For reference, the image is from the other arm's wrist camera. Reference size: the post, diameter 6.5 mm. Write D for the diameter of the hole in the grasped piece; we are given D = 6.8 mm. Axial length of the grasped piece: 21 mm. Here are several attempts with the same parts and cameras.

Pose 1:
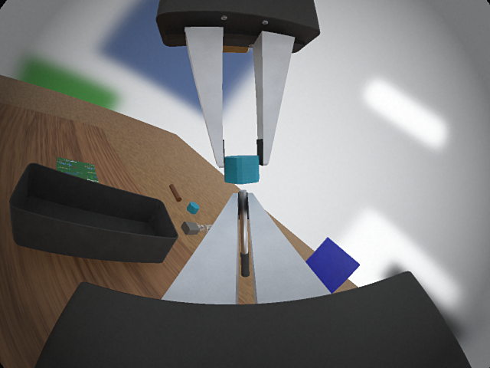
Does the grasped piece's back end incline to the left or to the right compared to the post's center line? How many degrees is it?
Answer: 0°

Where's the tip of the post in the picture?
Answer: (242, 190)

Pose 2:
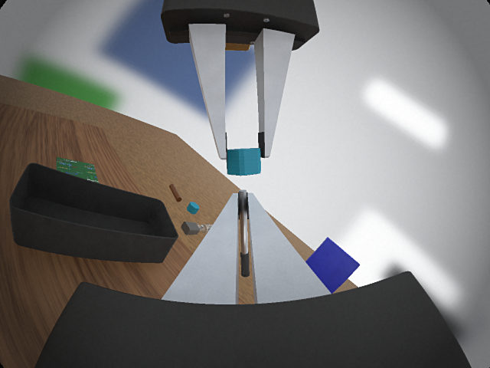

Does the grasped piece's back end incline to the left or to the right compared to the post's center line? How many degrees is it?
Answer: left, 1°

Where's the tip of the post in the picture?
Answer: (242, 190)

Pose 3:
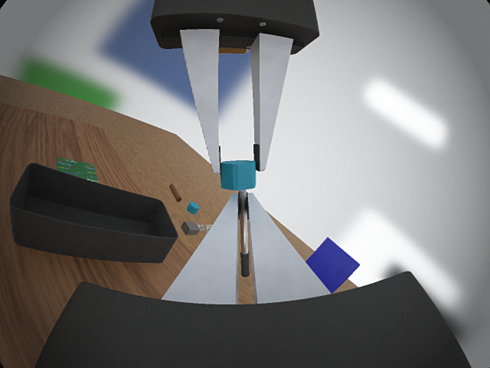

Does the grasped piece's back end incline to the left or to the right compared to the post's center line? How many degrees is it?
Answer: 0°

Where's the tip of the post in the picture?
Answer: (242, 190)

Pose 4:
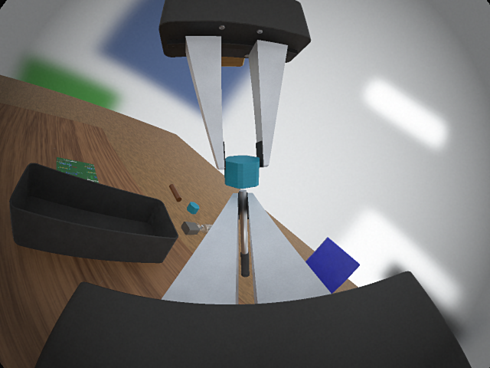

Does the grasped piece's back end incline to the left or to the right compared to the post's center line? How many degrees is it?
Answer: right, 2°

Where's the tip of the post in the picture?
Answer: (242, 190)

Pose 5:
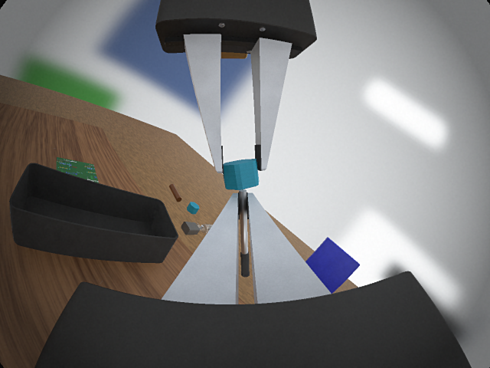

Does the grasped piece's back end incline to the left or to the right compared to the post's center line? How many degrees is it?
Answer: left, 7°

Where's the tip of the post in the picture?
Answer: (242, 190)

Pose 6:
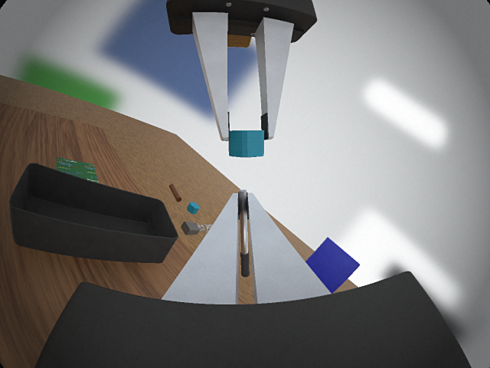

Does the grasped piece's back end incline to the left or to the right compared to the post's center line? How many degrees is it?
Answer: right, 1°

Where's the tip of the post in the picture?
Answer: (242, 190)

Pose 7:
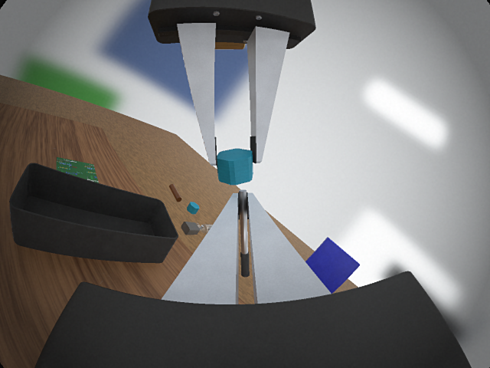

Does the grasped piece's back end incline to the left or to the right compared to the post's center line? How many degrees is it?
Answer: left, 2°

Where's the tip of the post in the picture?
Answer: (242, 190)

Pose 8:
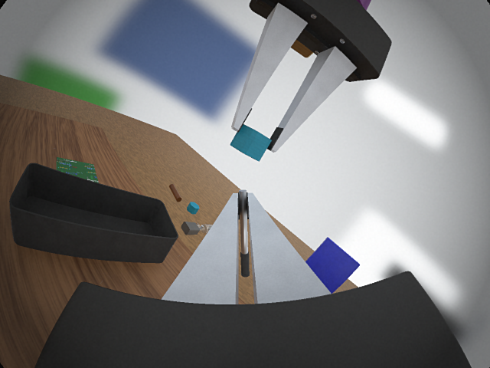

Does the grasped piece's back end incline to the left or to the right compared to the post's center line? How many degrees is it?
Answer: right, 31°

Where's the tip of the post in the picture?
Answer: (242, 190)
